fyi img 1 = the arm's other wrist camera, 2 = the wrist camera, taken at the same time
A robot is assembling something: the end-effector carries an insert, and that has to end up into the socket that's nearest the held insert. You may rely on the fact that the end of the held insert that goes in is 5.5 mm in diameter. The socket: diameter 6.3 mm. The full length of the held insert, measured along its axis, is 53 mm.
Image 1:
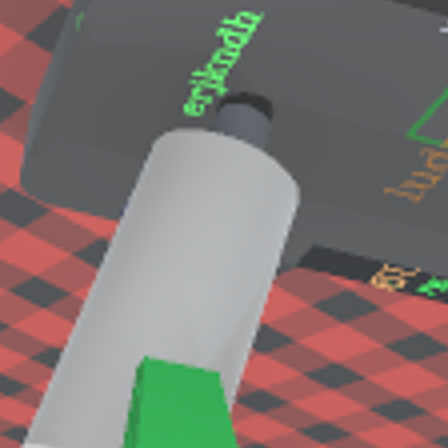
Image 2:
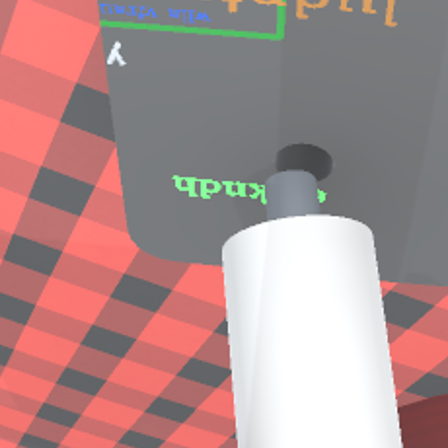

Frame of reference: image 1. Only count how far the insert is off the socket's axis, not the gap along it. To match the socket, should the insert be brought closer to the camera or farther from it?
Farther
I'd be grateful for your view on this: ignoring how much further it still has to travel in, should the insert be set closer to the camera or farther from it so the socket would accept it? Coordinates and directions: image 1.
farther
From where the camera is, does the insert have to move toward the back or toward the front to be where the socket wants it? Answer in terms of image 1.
back
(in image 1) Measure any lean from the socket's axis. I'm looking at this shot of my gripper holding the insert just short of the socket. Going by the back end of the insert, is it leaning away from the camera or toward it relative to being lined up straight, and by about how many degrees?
Away from the camera, 5°
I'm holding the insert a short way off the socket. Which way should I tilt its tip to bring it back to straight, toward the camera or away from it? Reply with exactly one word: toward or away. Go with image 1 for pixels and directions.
away
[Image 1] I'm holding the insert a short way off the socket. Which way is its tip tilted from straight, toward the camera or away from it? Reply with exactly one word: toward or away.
toward
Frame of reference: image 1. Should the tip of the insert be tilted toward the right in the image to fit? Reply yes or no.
no
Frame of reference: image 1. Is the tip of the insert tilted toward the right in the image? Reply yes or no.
yes
